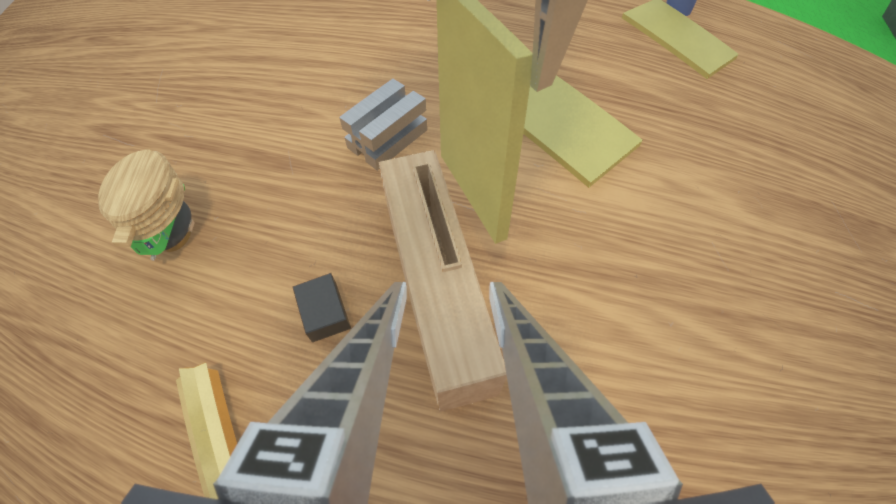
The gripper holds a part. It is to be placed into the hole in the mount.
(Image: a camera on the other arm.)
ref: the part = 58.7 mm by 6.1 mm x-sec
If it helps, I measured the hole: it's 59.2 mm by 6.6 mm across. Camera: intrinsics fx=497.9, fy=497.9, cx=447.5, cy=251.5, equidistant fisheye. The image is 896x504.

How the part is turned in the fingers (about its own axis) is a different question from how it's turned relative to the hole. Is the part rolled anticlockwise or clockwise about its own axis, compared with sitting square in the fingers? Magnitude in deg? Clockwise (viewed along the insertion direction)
clockwise, 9°

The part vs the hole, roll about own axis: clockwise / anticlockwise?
anticlockwise

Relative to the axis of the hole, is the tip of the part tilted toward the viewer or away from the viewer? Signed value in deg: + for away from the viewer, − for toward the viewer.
-4

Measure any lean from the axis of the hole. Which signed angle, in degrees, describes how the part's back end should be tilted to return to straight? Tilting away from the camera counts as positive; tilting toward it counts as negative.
-4°

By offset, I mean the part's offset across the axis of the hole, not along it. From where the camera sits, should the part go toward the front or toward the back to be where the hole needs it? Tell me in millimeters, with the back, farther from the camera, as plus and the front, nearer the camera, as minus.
-3.4 mm

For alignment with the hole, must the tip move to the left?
yes

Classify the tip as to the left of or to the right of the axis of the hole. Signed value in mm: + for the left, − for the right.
-17.4

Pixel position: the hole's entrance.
(435, 211)

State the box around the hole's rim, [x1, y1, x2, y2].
[415, 164, 458, 265]

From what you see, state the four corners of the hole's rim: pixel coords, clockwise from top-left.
(415, 166), (427, 164), (458, 262), (444, 265)

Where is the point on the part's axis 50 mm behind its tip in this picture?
(475, 115)

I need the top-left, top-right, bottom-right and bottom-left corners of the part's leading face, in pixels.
(440, 156), (451, 152), (507, 239), (495, 244)

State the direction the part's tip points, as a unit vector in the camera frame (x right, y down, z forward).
[0.01, 0.54, 0.84]

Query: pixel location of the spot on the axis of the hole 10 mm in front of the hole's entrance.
(435, 199)

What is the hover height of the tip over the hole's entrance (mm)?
9.0 mm

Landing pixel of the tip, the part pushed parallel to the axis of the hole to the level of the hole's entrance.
(471, 205)

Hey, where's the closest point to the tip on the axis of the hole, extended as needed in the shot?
(435, 200)
